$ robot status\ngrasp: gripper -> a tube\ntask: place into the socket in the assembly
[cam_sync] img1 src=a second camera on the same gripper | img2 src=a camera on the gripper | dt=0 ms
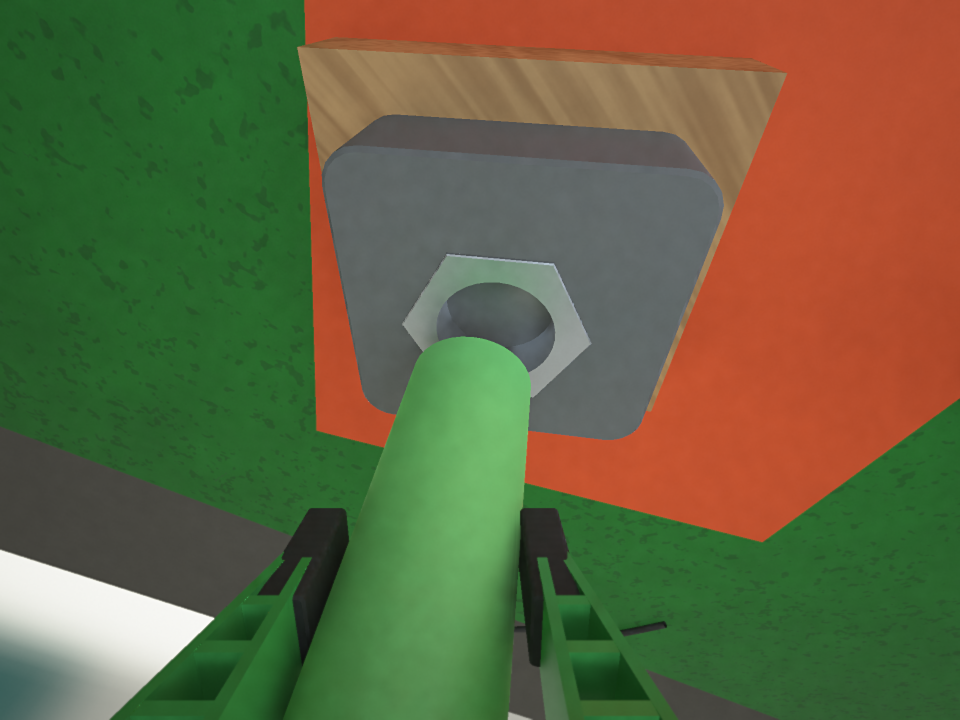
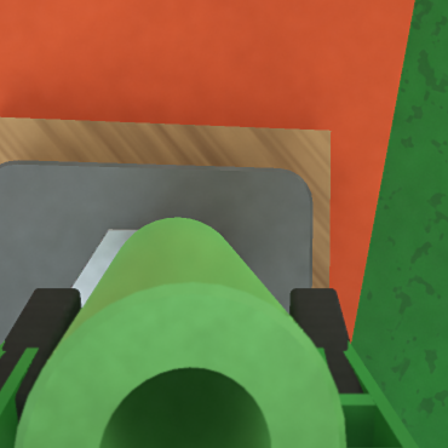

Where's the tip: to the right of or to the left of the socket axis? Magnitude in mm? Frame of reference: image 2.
Right, 6.1 mm
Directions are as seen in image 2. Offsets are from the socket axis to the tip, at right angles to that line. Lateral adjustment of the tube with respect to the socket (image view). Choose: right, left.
Left
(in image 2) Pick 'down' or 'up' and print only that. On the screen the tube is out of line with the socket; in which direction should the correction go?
down
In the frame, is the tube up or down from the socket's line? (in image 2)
It's up from the line in the frame.
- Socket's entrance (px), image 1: (494, 334)
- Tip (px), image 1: (471, 383)
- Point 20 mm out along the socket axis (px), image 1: (487, 376)
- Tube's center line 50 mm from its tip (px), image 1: (440, 527)
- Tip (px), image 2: (175, 284)
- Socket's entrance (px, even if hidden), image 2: (154, 318)
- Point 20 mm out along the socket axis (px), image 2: (152, 338)
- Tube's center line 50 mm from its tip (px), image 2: (178, 334)
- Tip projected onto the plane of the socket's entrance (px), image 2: (175, 277)
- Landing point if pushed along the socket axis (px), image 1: (476, 361)
